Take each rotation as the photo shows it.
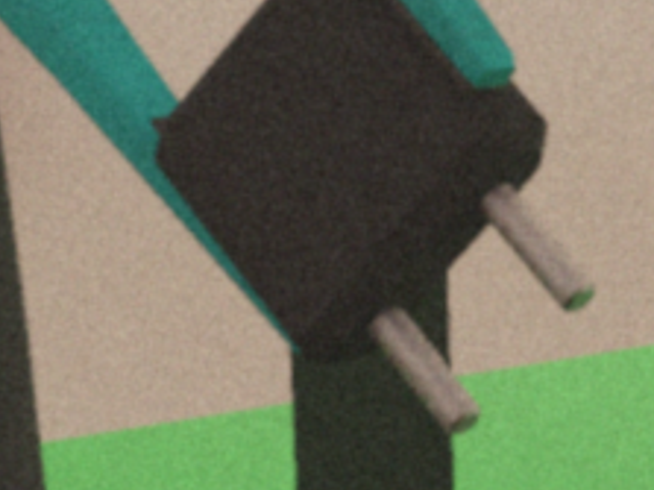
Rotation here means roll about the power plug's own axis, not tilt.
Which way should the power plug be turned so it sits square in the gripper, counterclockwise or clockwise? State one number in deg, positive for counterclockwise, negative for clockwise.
16.9
